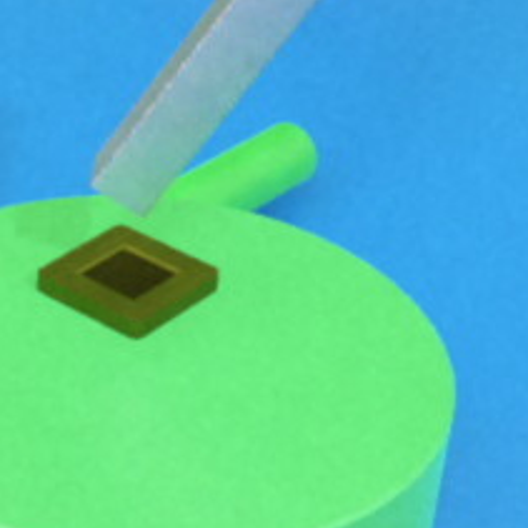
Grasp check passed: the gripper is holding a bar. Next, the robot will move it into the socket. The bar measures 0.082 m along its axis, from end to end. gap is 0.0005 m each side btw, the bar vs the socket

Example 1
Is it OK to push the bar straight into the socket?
No. Tilt the bar's tail end 31° to the left, pivoting on its tip. Roll it 35° clockwise, as seen from its tail end. Move the bar 2.2 mm to the right and 1.8 mm nearer to the camera. Then slide it straight in.
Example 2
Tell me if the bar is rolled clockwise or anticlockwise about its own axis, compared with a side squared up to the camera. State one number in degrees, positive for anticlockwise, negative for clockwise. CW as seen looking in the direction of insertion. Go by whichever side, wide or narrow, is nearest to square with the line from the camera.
14
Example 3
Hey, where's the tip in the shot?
(119, 187)
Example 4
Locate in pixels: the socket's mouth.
(128, 271)
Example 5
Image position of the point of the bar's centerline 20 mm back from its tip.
(193, 91)
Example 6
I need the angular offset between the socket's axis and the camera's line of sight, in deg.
58
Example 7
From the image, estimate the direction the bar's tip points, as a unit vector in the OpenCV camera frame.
[-0.52, 0.68, 0.52]
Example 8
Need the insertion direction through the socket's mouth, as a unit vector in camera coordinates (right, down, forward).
[-0.01, 0.84, 0.54]
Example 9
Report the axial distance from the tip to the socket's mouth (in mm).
14.0
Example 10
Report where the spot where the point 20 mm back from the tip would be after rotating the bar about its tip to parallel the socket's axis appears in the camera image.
(126, 69)
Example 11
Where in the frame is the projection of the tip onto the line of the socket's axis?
(133, 193)
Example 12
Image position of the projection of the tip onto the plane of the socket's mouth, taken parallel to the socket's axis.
(115, 264)
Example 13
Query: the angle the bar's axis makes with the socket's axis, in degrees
31
